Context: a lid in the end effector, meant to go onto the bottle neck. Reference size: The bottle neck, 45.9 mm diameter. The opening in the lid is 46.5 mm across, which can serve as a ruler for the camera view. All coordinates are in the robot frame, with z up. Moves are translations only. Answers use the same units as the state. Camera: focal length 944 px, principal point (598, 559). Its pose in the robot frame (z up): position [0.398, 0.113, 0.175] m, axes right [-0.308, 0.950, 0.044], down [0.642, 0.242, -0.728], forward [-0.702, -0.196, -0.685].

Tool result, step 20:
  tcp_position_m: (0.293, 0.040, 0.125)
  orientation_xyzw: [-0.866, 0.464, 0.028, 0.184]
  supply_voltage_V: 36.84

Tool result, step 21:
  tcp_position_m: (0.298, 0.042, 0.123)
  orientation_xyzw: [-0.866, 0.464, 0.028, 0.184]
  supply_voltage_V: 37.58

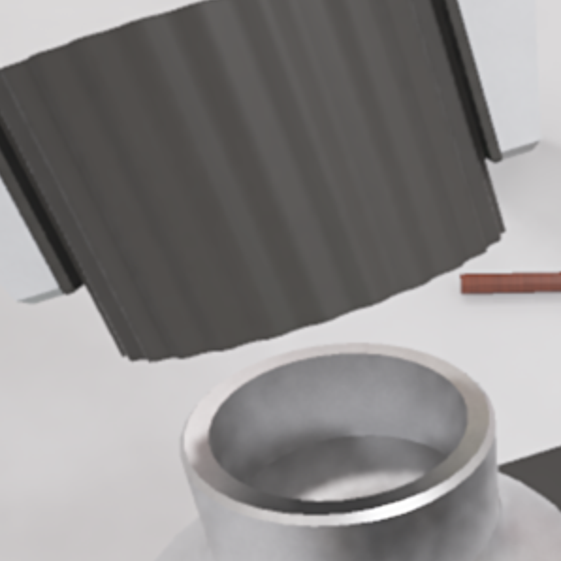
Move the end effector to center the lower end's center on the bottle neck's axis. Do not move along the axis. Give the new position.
(0.298, 0.042, 0.123)
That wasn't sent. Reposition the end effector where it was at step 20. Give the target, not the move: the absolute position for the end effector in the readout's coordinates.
(0.293, 0.040, 0.125)
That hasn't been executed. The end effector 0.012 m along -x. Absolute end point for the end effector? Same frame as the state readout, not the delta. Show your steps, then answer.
Now at (0.298, 0.042, 0.123)
Move by (-0.012, 0.000, 0.000)
x: 0.298 - 0.012 = 0.286
y: 0.042 + 0.000 = 0.042
z: 0.123 + 0.000 = 0.123
=> (0.286, 0.042, 0.123)
